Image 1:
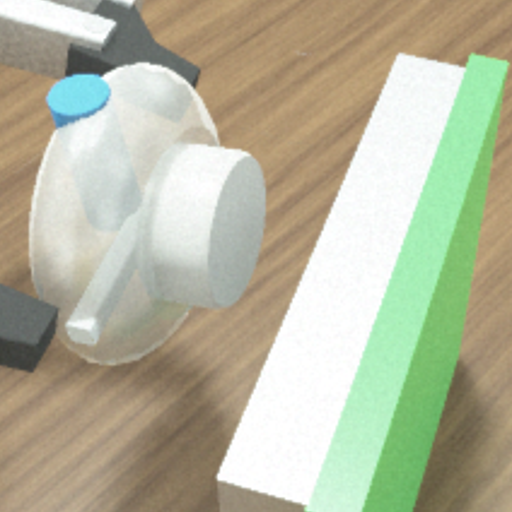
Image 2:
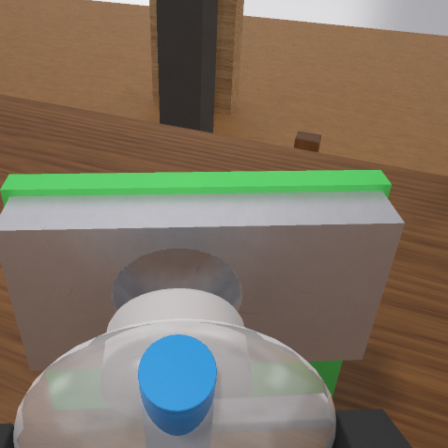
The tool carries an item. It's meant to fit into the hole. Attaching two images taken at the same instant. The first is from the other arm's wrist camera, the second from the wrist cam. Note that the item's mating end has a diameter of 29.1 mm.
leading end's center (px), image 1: [238, 231]
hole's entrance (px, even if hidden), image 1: [330, 291]
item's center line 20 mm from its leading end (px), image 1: [137, 215]
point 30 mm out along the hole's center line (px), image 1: [177, 252]
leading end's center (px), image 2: [176, 328]
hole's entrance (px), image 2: [177, 298]
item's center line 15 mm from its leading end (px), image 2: [177, 399]
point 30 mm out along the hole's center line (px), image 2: [178, 411]
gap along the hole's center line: 17.7 mm
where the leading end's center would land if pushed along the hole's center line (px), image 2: [175, 269]
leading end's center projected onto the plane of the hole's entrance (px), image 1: [332, 255]

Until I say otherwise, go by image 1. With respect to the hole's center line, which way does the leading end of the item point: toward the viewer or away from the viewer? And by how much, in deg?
toward, 5 deg

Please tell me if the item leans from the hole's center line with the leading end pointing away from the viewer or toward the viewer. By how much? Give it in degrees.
toward, 5 deg

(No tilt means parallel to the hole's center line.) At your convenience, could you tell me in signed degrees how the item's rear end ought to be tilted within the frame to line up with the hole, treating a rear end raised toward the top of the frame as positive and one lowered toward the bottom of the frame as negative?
+5°

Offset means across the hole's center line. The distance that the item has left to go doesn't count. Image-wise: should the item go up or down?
Down

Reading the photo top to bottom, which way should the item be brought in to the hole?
Toward the bottom

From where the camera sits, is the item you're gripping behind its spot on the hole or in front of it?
In front

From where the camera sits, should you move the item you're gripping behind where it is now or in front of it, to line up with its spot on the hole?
Behind
